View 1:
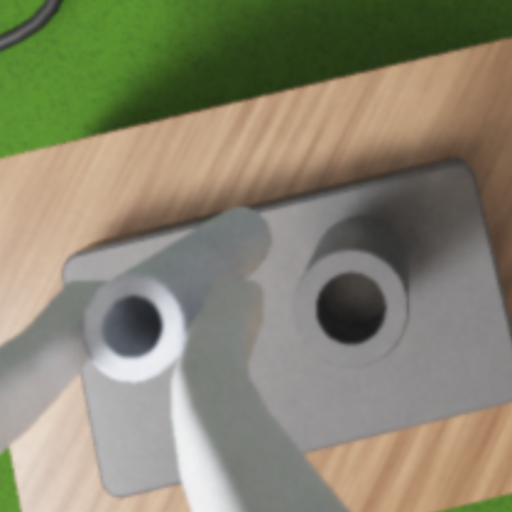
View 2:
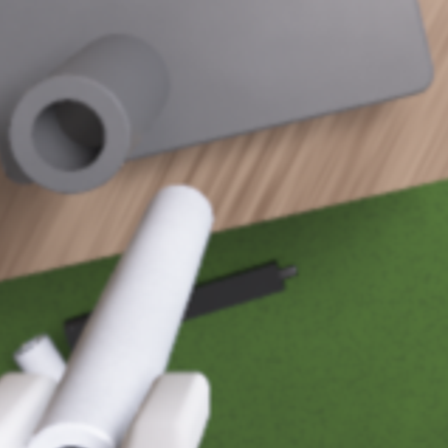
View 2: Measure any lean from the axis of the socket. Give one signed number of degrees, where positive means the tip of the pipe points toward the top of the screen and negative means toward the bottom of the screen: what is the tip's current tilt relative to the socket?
2

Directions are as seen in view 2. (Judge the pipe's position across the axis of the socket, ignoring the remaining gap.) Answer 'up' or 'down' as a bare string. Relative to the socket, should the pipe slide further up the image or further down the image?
up

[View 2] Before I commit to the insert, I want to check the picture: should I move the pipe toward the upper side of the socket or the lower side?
Move it toward the upper side in the picture.

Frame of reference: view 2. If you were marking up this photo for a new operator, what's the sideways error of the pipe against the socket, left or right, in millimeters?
Right, 19.5 mm

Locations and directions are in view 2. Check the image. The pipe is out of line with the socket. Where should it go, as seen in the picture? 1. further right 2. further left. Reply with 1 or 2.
2

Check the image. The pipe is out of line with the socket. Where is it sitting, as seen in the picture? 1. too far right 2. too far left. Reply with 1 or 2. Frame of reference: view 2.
1
